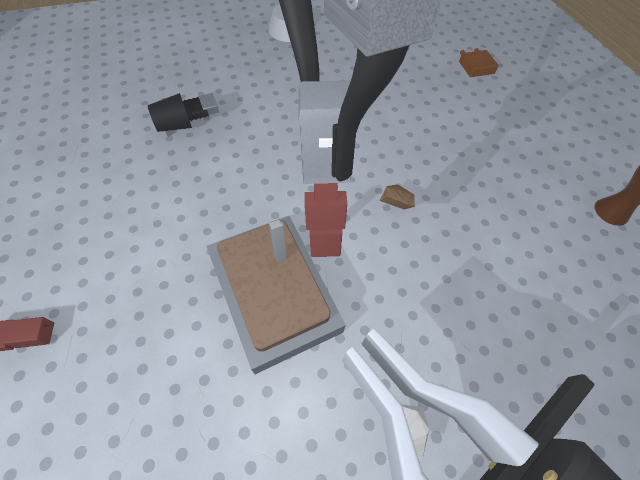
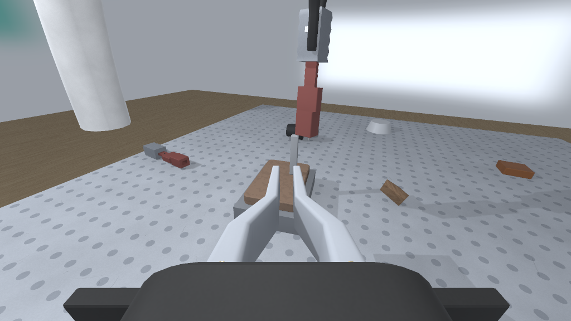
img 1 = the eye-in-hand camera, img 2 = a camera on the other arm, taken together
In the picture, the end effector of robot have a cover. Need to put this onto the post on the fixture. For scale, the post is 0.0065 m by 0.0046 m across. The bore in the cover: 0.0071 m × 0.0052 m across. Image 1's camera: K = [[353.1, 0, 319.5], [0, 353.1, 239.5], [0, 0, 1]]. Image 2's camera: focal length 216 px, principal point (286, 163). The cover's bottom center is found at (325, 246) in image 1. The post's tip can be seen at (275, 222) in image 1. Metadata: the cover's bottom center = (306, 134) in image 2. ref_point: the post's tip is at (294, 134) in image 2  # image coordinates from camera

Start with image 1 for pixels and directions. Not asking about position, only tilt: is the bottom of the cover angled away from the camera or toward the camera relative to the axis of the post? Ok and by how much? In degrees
4.4 deg toward
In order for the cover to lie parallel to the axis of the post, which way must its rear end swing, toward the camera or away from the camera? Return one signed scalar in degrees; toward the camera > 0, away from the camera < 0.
4.4
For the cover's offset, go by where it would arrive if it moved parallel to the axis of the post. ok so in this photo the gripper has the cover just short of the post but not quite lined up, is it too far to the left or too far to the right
too far to the right
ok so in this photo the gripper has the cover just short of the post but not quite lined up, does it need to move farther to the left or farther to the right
farther to the left
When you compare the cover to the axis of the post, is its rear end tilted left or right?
Left
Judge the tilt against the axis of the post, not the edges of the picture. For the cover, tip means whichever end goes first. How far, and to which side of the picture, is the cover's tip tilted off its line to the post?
2.2° to the right
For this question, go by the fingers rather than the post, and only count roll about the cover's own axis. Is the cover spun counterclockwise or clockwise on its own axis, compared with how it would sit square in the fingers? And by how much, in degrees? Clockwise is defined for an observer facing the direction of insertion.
23.5 deg clockwise
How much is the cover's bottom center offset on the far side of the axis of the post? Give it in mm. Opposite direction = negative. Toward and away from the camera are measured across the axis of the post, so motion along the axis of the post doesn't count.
-20.9
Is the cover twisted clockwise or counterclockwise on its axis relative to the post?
Clockwise
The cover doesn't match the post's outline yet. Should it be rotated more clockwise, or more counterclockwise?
It should be rotated more counterclockwise.
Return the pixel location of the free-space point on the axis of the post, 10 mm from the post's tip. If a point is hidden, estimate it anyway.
(274, 211)
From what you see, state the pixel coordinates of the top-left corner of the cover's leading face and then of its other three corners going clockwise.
(310, 236), (339, 235), (340, 256), (310, 257)
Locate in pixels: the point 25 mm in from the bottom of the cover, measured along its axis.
(325, 213)
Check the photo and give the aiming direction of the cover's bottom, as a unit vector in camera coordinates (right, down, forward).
[0.01, 0.56, 0.83]
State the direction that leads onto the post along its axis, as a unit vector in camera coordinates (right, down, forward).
[-0.03, 0.50, 0.87]
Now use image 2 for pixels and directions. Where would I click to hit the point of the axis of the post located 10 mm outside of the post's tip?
(295, 124)
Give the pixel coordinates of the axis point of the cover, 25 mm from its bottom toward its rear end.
(309, 100)
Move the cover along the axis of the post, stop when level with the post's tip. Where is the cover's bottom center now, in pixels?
(305, 148)
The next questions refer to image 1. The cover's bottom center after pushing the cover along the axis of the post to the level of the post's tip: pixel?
(324, 256)
